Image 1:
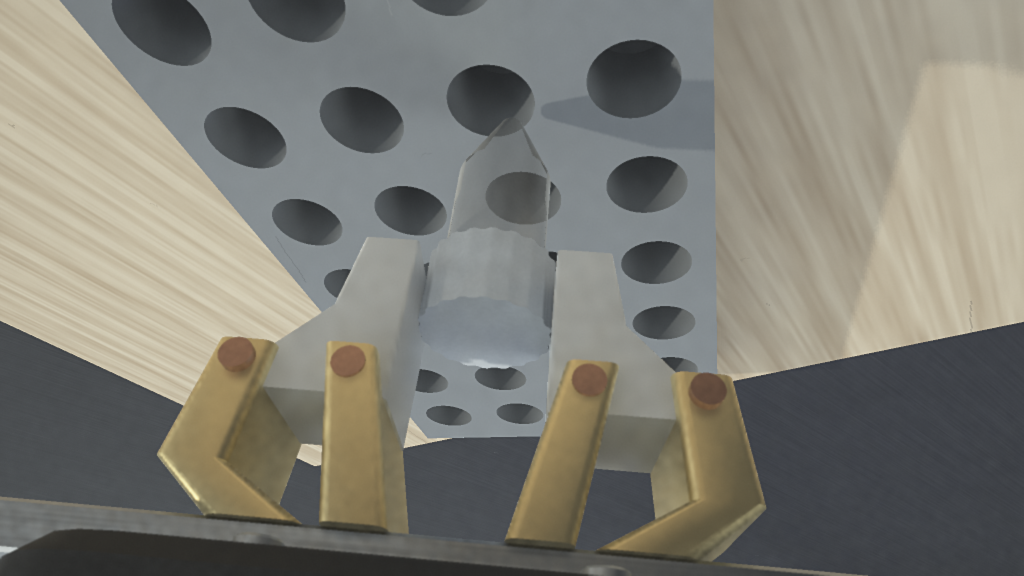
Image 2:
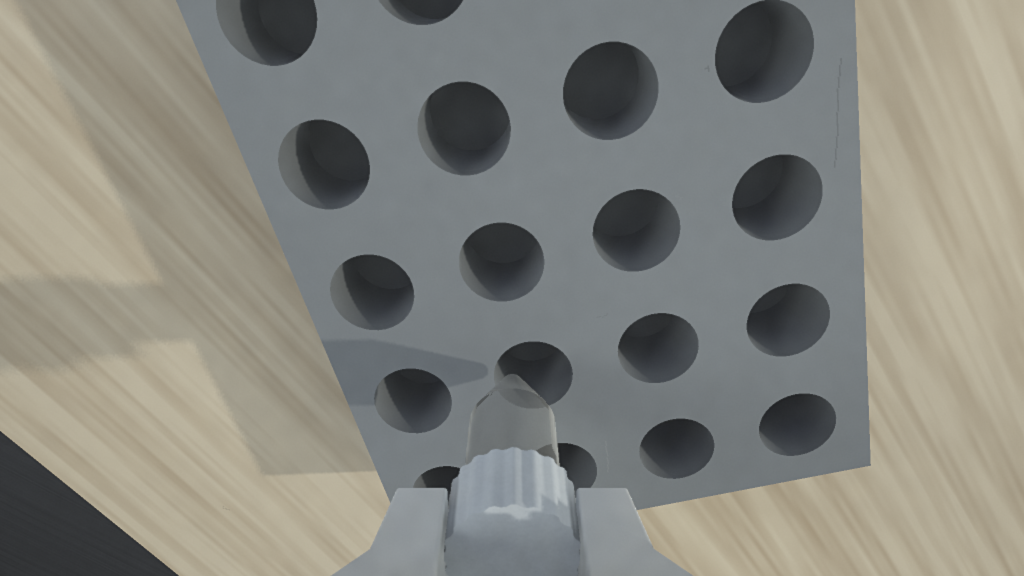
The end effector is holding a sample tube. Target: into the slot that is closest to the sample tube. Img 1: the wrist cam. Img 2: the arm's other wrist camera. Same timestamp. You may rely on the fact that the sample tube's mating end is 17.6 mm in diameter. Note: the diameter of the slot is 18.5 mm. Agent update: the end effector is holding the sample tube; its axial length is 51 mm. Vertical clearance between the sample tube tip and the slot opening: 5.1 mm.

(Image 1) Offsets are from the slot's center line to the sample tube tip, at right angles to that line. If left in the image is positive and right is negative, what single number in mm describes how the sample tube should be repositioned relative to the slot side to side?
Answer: +5 mm

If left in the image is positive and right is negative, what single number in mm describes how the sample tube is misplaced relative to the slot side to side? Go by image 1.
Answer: -5 mm

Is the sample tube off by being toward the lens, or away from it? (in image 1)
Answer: Away from the lens, 1 mm.

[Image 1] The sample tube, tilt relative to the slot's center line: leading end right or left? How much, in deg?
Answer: 0 degrees
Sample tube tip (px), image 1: x=512, y=126
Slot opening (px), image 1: x=490, y=102
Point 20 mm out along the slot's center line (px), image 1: x=479, y=170
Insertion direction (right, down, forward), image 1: [0.09, -0.81, 0.58]
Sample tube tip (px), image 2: x=512, y=382
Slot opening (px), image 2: x=533, y=375
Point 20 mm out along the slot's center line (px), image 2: x=536, y=427
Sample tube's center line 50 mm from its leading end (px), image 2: x=512, y=555
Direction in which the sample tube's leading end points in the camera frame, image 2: [0.00, -0.42, 0.91]
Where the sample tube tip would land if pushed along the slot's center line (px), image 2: x=512, y=370
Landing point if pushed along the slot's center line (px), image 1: x=514, y=109
